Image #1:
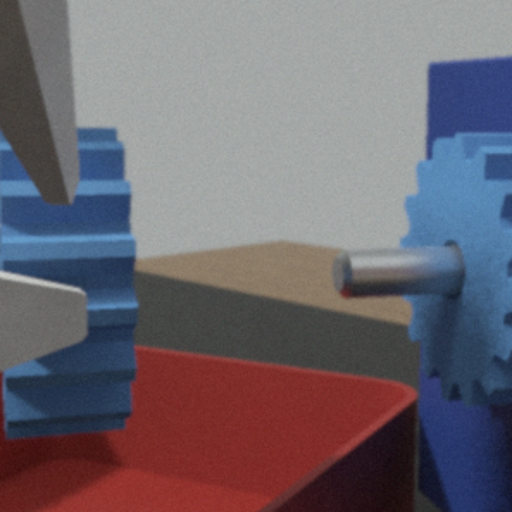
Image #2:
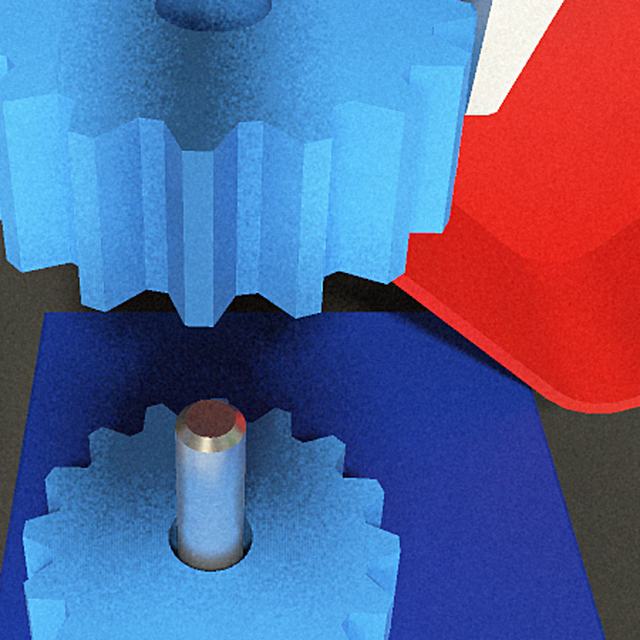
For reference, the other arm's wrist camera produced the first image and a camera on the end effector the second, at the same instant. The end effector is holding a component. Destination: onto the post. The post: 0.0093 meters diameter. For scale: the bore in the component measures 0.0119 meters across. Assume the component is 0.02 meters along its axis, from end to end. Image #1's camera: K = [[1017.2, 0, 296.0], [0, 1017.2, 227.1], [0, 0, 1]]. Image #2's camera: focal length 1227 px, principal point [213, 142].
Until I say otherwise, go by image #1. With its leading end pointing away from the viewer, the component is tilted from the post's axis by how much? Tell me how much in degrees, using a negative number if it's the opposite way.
0
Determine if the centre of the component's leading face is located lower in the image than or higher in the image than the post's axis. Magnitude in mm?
1.1 mm higher
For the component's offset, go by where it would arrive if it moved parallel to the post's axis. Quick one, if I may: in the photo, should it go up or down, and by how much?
Down, 1.1 mm
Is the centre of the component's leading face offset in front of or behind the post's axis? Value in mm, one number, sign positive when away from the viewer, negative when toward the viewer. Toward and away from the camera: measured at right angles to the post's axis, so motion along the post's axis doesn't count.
+0.2
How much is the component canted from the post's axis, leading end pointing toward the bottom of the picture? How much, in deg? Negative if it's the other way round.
0
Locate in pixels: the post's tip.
[337, 274]
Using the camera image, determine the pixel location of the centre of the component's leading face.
[116, 277]
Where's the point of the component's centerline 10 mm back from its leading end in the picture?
[59, 280]
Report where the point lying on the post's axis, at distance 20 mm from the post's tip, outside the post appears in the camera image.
[234, 278]
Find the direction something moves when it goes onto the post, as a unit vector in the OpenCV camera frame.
[0.96, -0.03, 0.29]
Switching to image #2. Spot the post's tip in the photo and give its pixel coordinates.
[210, 418]
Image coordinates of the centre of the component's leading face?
[213, 162]
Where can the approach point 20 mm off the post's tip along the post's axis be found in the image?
[210, 301]
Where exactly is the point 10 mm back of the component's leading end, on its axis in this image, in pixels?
[213, 85]
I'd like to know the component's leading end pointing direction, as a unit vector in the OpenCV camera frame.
[0.00, 0.83, 0.56]
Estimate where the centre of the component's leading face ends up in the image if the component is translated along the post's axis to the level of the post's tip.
[213, 424]
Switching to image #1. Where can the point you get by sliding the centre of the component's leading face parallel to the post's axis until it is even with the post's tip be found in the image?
[337, 268]
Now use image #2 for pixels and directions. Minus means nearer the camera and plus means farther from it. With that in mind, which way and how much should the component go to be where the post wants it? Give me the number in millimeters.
+1.0 mm
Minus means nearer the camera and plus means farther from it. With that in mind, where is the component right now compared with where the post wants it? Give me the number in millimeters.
-1.0 mm
